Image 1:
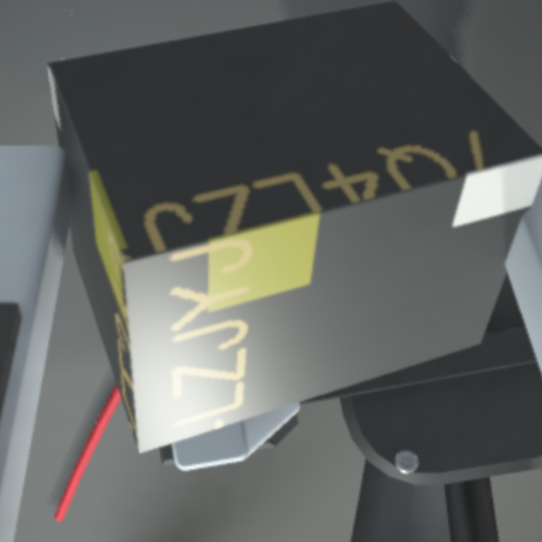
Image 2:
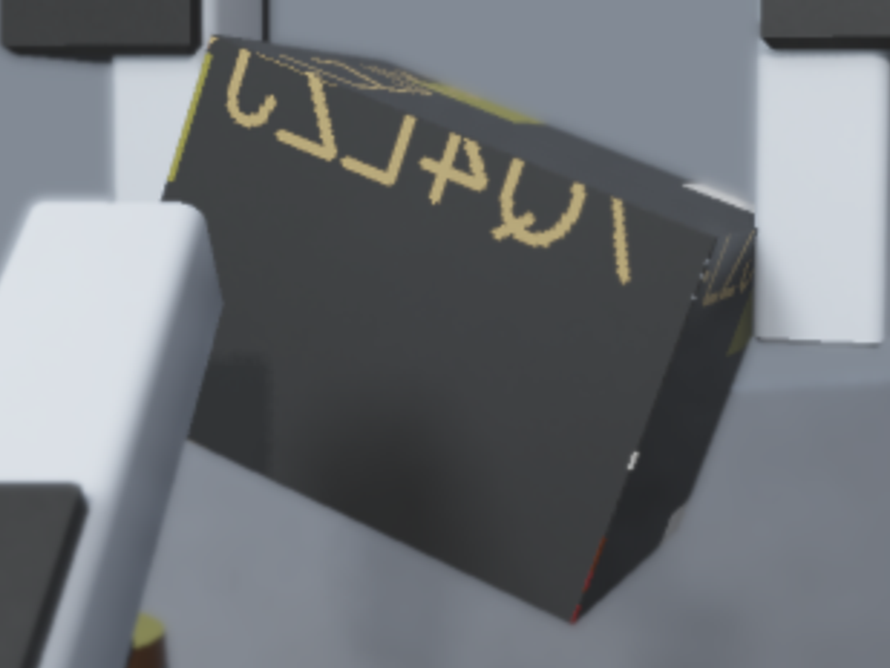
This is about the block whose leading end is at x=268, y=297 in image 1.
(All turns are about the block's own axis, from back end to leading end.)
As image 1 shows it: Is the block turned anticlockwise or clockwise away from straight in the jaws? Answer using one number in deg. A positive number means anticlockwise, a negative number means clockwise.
+20
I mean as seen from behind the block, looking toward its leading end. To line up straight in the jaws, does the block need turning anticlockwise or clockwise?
Clockwise
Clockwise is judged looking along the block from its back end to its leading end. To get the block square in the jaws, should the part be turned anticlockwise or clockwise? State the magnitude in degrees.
Clockwise, 20°
